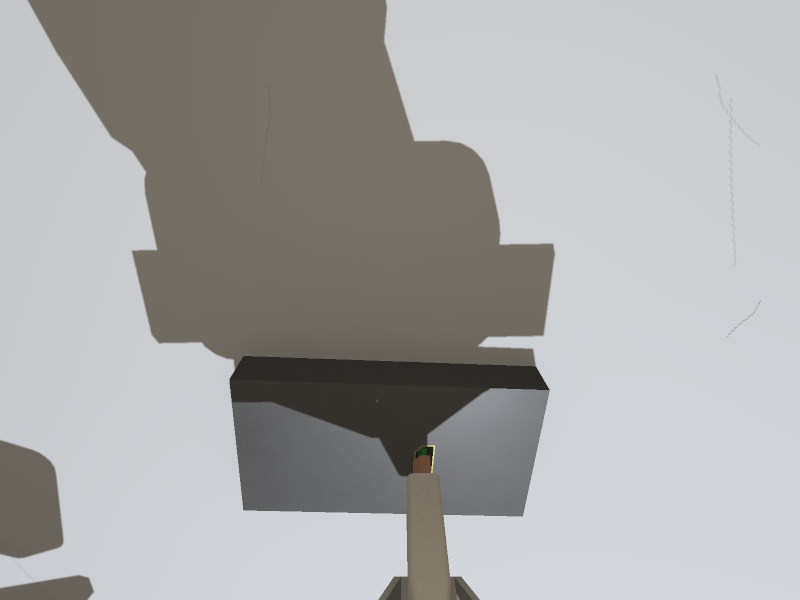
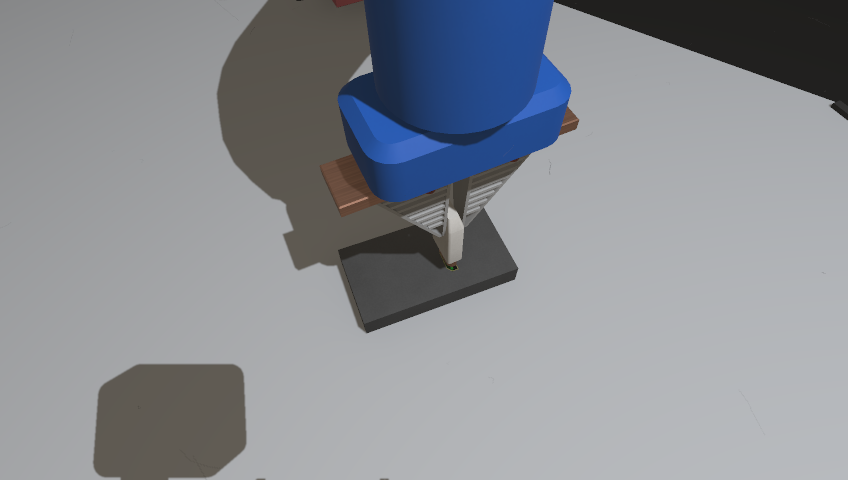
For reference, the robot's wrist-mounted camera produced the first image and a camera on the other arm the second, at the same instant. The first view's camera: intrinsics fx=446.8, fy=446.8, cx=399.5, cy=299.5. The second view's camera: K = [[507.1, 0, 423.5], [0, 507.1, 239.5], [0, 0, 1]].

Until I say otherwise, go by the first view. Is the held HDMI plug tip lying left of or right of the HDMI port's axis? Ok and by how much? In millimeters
0.8 mm left

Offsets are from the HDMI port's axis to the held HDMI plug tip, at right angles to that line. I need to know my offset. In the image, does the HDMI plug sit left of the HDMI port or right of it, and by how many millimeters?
Left of it, 0.8 mm

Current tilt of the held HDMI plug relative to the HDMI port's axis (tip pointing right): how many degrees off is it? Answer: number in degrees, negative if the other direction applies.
1.2

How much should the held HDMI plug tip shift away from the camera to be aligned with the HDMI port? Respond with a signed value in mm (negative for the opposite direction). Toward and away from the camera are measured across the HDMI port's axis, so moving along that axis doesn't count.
0.2

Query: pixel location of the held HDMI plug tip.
x=421, y=474

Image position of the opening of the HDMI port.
x=423, y=466

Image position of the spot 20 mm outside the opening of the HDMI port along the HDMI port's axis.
x=428, y=525

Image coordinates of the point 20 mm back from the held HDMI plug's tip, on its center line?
x=424, y=536

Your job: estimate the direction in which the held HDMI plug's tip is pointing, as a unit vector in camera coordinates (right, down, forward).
[0.00, -0.38, 0.92]

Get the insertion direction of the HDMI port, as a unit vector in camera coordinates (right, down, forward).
[-0.02, -0.38, 0.92]

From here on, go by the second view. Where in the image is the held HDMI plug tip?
x=446, y=256

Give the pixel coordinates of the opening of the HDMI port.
x=448, y=259

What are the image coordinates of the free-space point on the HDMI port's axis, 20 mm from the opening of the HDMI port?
x=449, y=238

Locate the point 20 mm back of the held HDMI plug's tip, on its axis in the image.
x=447, y=235

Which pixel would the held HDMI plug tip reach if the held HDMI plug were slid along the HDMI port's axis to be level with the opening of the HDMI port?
x=446, y=259

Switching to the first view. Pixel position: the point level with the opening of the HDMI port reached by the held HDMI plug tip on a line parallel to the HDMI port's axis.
x=420, y=465

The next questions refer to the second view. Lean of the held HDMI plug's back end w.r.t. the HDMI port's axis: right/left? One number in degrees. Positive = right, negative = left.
-1.1
